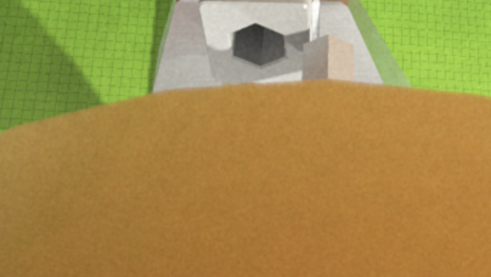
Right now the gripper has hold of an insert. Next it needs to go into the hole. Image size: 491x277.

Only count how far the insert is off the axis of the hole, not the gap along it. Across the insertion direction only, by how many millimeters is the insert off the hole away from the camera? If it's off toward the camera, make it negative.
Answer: -1.9 mm
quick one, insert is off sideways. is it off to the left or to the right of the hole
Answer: to the right
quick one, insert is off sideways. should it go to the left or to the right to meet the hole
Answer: to the left
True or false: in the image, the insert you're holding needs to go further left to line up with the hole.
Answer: True
